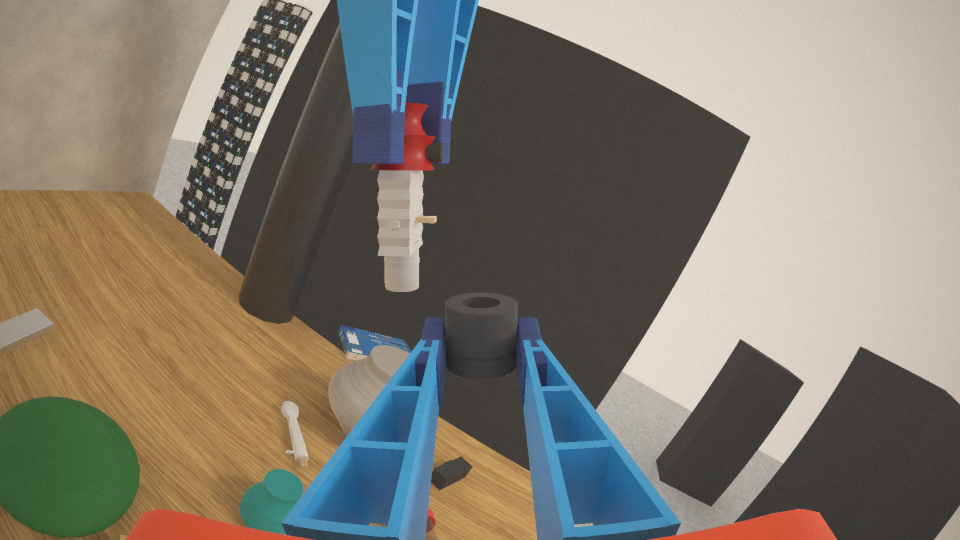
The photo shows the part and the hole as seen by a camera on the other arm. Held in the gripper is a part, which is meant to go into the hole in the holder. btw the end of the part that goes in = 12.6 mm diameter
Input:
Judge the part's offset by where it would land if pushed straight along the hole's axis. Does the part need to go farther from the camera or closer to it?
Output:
Closer to the camera, by 15.1 mm.
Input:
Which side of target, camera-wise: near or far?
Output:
Far.
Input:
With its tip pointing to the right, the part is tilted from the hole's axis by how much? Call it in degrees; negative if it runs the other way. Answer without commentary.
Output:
-2
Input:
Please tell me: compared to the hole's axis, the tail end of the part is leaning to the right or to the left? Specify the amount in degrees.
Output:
2° right
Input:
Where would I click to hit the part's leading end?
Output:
[401, 287]
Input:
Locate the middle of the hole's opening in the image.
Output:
[481, 302]
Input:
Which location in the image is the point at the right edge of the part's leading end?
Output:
[418, 287]
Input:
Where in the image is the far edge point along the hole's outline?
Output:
[479, 296]
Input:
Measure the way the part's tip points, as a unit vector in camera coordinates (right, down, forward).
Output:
[-0.04, 0.97, 0.24]
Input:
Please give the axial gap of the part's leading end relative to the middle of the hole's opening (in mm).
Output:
1.8
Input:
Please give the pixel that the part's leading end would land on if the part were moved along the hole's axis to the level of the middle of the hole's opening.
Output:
[402, 292]
